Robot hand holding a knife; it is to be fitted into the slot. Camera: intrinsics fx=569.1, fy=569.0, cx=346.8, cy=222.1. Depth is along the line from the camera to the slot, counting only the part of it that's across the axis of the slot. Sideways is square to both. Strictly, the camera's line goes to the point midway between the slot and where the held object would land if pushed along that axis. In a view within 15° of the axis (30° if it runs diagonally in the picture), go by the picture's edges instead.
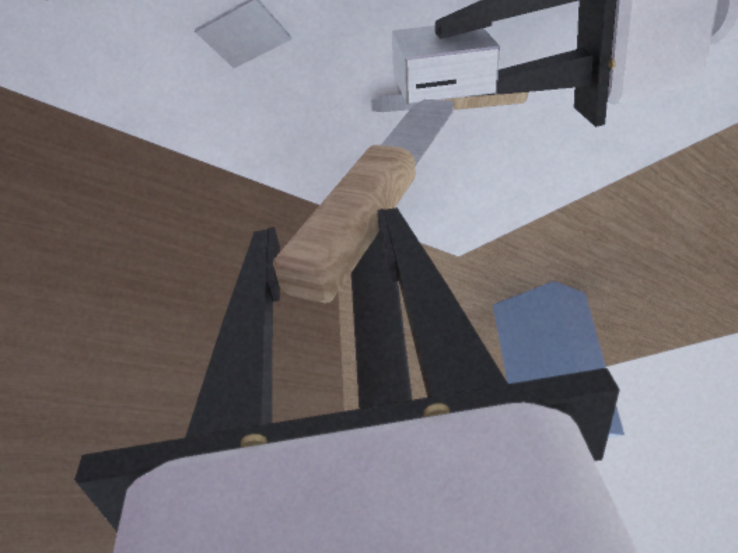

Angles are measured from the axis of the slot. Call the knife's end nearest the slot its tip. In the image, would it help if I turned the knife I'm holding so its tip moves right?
No

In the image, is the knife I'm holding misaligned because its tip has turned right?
Yes

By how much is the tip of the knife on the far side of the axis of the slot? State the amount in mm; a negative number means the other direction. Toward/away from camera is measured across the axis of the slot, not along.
-3.9

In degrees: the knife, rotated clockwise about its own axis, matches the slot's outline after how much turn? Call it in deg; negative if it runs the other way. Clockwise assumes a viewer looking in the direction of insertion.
3

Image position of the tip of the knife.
[439, 100]

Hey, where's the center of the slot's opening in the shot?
[436, 84]

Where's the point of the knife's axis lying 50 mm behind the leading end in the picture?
[392, 161]

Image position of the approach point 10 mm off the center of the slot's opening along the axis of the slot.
[441, 93]

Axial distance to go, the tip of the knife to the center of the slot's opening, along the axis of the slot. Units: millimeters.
22.1 mm
